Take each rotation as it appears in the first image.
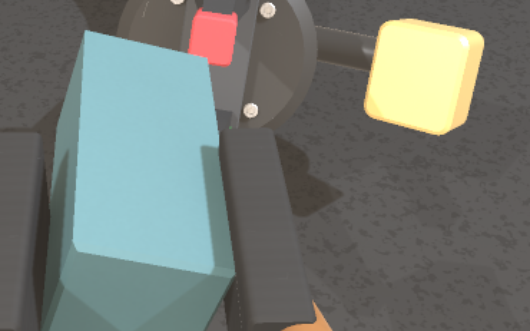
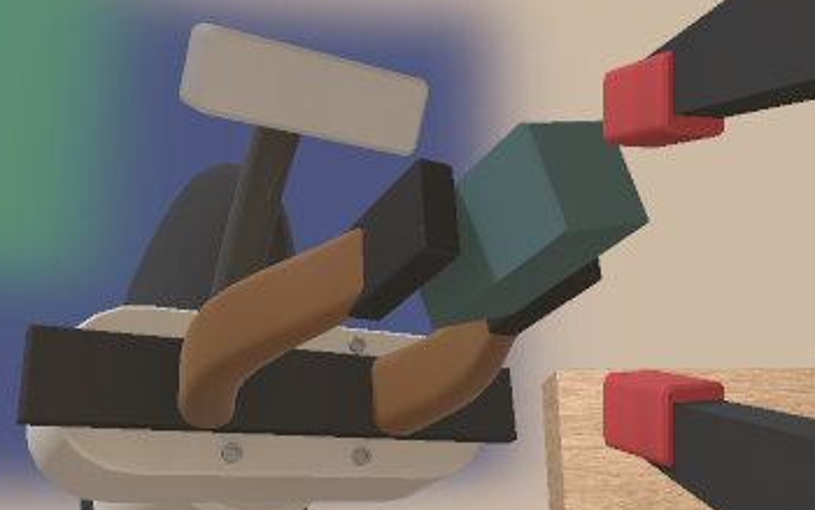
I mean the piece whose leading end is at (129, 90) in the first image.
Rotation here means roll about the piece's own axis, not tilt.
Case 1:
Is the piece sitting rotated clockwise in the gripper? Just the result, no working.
Yes
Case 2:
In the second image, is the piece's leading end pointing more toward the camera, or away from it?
Toward
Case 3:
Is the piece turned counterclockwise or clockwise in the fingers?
Clockwise
